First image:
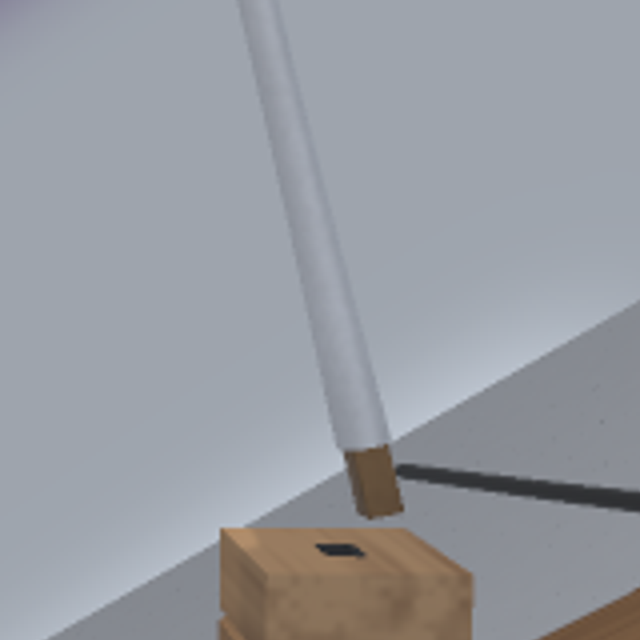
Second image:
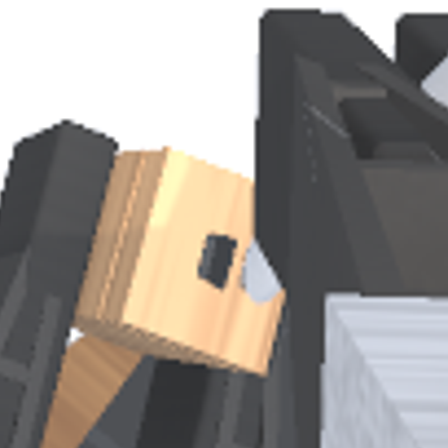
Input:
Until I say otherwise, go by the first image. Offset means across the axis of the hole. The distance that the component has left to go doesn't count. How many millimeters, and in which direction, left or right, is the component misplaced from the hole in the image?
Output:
2.7 mm, right

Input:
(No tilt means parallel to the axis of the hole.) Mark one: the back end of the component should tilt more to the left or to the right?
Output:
right

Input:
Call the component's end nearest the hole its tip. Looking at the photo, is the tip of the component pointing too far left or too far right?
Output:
It's pointing too far right.
